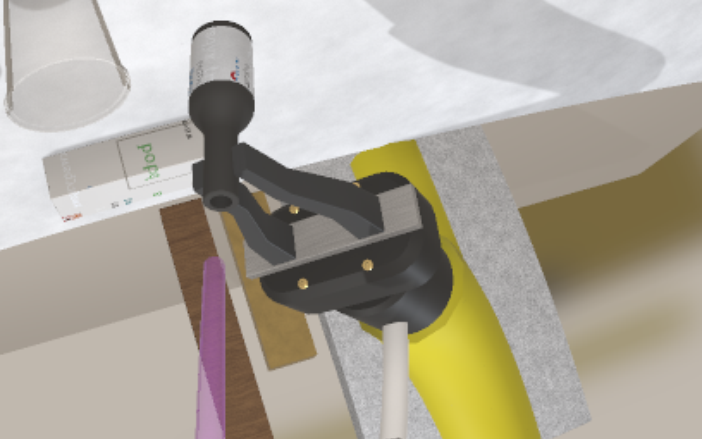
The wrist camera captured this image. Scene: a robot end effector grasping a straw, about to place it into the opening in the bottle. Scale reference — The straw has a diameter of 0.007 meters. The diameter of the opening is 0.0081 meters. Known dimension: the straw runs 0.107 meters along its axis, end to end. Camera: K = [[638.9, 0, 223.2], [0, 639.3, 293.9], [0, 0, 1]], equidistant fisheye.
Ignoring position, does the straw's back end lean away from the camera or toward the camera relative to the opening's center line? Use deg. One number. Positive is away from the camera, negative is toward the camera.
-30

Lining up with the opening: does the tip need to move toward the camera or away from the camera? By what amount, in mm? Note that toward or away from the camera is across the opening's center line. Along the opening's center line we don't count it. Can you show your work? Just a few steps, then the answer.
Tip at (214, 265), opening at (220, 202)
Gap along the axis ≈ 29.1 mm
Pushed straight in, it lands at (215, 192)
Its miss has a component of 9.2 px toward the camera
Scale that way ≈ 1.63 px/mm
Offset = 9.2 / 1.63 = 5.6 mm
So: Away, 5.6 mm
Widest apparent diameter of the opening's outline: 23 px
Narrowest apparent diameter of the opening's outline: 13 px
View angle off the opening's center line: 55°
